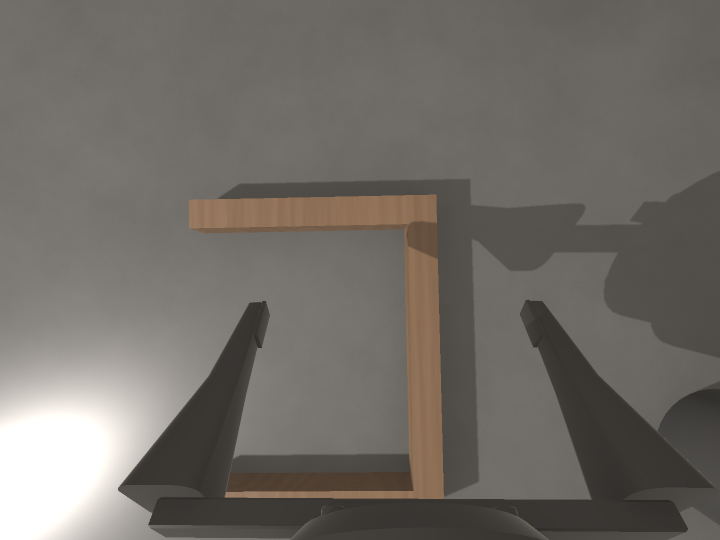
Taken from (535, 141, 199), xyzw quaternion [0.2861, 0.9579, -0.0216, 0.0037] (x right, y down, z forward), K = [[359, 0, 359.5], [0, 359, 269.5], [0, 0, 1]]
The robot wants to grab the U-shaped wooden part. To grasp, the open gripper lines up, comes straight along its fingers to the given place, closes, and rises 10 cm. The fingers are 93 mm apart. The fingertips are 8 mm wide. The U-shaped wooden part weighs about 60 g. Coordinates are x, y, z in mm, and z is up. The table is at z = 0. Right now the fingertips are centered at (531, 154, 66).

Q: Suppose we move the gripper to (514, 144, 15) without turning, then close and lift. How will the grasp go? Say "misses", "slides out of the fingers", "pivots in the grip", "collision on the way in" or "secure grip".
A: secure grip

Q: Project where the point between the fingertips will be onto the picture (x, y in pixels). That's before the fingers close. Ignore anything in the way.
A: (404, 265)

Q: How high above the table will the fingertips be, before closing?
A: 15 mm

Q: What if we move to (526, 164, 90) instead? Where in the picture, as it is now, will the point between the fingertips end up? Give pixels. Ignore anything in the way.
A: (433, 333)

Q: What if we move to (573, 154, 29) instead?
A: (313, 351)

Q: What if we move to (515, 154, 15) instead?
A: (413, 283)

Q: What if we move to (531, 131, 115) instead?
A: (355, 237)

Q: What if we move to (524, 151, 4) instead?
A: (393, 288)

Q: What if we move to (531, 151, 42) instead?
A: (386, 297)

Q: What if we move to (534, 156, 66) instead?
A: (391, 317)
